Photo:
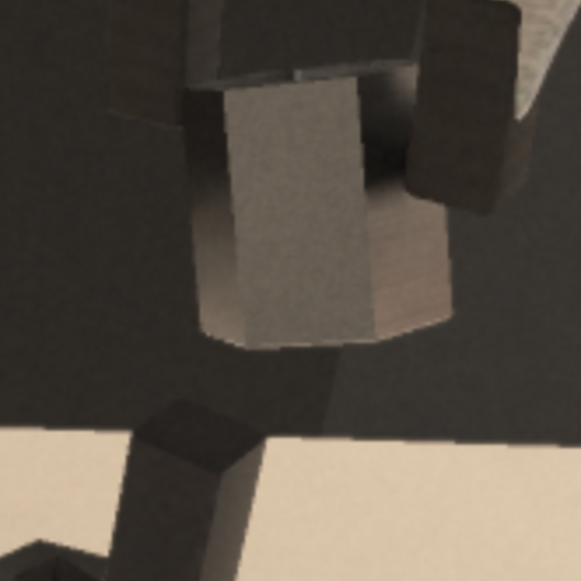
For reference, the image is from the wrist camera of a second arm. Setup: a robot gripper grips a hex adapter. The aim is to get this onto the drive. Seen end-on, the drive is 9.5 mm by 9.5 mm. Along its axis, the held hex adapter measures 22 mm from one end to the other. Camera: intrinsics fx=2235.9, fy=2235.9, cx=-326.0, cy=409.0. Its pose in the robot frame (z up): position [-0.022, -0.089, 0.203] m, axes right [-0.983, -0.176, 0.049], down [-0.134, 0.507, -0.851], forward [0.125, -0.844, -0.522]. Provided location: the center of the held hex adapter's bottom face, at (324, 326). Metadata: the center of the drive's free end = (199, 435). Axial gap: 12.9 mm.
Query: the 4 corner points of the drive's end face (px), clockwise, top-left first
(127, 435), (180, 397), (270, 435), (219, 475)

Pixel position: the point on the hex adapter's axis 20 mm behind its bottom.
(306, 99)

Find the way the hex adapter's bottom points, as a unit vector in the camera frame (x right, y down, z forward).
[0.13, 0.98, 0.18]

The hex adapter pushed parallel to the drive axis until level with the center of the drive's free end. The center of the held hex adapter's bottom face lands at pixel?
(295, 449)

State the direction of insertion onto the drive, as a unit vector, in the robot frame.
[0.00, 0.00, -1.00]

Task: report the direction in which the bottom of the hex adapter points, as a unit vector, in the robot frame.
[-0.24, 0.32, -0.92]

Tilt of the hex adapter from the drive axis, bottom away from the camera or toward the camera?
Toward

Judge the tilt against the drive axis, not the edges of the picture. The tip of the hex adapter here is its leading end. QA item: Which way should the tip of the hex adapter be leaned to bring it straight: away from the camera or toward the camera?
The tip should be leaned 17° away from the camera.

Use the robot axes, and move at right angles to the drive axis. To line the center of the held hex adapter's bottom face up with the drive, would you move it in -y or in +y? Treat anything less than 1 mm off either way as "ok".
ok

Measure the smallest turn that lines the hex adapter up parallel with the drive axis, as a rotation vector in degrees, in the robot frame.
[-19, -14, 0]

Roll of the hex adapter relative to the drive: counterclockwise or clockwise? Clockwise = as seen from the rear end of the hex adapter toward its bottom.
Clockwise

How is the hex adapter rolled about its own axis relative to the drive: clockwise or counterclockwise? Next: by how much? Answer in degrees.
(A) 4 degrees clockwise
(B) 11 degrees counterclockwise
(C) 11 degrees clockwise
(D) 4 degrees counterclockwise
C

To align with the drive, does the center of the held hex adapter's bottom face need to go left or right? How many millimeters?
Left, 8.6 mm

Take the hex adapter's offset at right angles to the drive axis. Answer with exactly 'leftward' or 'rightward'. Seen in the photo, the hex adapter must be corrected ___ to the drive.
leftward

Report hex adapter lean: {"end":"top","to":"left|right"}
{"end":"top","to":"left"}

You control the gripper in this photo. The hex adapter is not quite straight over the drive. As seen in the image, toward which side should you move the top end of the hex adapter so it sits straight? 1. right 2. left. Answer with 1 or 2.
1
